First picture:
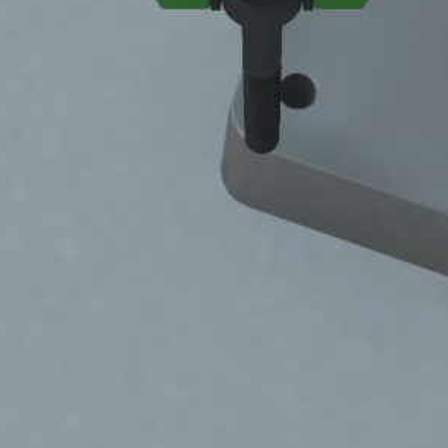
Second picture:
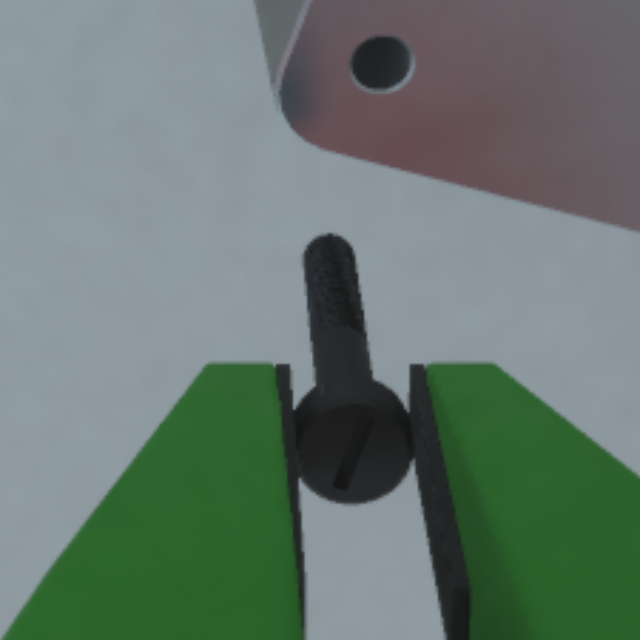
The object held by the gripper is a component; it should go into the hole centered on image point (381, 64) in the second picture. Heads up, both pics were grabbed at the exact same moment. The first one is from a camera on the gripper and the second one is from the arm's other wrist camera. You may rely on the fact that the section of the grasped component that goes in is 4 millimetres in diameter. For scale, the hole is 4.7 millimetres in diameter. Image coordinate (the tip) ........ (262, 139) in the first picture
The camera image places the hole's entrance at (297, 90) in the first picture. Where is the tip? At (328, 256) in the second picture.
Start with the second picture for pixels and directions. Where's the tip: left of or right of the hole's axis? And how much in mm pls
left, 8 mm
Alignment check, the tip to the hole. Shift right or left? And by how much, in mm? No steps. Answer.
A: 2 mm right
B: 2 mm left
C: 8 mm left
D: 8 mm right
D
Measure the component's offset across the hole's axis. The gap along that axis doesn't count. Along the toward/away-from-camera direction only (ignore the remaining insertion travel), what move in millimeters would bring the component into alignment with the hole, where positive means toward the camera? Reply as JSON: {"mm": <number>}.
{"mm": 9}
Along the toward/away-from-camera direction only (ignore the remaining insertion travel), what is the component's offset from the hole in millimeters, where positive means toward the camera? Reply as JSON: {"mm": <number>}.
{"mm": -9}
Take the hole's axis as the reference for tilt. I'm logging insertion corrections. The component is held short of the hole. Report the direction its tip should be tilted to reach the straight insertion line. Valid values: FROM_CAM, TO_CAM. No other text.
TO_CAM
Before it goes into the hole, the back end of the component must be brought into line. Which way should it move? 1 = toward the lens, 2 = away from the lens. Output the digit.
2
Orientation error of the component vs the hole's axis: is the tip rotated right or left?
right
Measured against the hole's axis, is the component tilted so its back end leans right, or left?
left
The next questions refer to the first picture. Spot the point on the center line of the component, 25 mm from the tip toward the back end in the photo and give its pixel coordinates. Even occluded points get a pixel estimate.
(262, 15)
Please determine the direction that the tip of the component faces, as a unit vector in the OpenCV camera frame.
[0.00, 0.44, 0.90]
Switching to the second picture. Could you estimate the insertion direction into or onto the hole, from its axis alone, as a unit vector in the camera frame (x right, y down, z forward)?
[-0.08, -0.47, 0.88]
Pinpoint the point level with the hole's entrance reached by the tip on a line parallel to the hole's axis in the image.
(311, 180)
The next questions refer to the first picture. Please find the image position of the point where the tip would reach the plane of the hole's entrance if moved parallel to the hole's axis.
(254, 167)
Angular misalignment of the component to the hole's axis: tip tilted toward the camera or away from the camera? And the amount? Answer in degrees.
toward, 8°
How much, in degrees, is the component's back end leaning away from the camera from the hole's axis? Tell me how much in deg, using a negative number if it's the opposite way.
8
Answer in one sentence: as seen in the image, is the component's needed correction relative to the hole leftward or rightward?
Its needed correction is rightward.
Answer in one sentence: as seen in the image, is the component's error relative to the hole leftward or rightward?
Its error is leftward.
